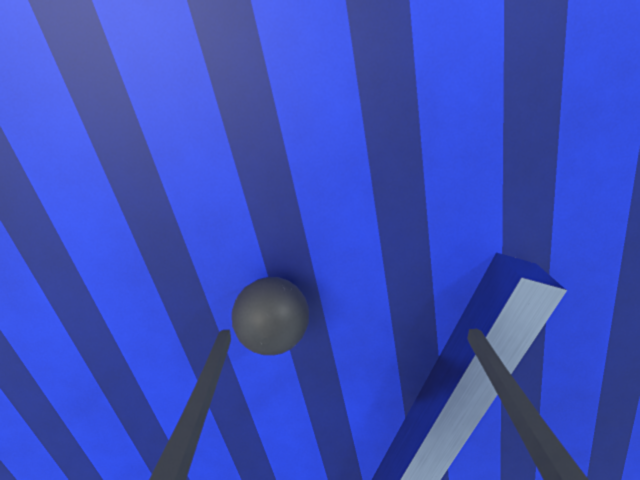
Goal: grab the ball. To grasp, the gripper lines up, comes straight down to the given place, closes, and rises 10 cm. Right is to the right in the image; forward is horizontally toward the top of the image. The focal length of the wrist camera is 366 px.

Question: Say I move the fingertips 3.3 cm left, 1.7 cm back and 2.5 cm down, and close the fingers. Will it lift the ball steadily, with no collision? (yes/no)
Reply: yes

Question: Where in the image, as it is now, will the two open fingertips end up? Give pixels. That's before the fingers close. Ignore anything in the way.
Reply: [170, 328] and [363, 327]

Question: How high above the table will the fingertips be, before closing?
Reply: 1.8 cm
